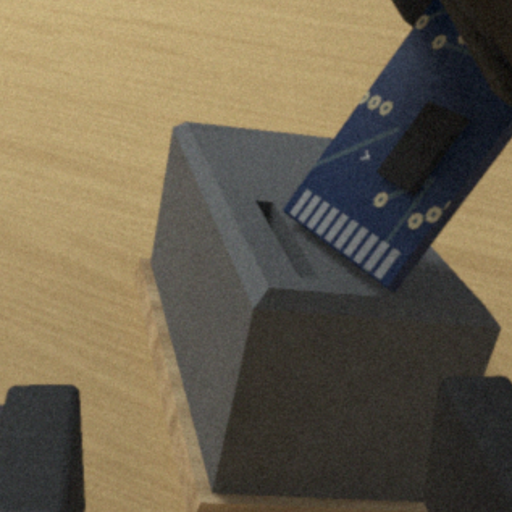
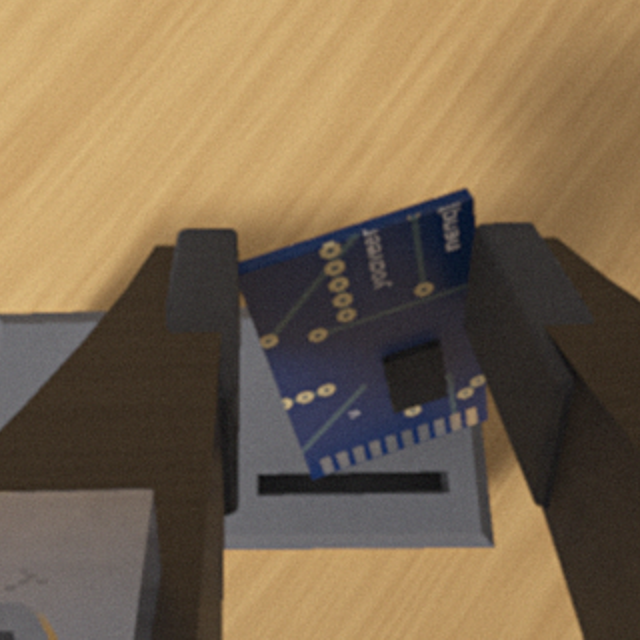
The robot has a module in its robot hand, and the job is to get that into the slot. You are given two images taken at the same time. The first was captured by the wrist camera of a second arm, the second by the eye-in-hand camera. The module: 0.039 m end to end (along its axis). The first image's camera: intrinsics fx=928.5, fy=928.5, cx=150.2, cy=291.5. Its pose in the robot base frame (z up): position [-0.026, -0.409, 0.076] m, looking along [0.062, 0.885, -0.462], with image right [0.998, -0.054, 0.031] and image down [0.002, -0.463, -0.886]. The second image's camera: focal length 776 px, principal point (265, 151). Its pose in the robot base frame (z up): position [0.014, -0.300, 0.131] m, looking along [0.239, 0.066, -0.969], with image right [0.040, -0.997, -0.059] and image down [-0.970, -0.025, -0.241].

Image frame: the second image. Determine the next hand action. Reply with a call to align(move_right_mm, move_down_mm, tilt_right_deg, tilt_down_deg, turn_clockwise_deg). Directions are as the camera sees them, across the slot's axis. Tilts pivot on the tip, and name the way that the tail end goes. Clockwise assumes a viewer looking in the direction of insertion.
align(-5.7, 4.4, 9, 27, 16)
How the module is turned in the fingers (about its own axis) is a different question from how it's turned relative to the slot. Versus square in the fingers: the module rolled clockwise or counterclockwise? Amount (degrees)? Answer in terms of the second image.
Counterclockwise, 12°
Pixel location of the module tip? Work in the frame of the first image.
(333, 249)
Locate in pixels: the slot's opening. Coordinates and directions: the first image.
(284, 236)
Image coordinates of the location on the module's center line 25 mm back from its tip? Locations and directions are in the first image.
(465, 69)
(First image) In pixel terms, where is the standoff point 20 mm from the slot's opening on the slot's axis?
(321, 76)
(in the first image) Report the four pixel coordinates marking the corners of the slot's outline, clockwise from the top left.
(254, 200), (272, 201), (319, 279), (299, 277)
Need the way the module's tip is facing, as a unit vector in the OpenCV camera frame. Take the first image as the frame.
[-0.57, 0.81, 0.17]
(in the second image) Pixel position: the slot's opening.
(352, 483)
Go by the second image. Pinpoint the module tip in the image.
(398, 444)
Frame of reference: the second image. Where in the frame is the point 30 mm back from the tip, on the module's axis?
(365, 290)
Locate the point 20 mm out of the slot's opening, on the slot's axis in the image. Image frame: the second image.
(361, 492)
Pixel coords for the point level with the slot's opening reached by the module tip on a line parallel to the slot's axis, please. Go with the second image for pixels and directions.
(397, 444)
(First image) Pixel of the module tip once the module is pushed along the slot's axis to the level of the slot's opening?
(330, 259)
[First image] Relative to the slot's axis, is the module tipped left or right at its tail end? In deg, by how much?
Right, 22°
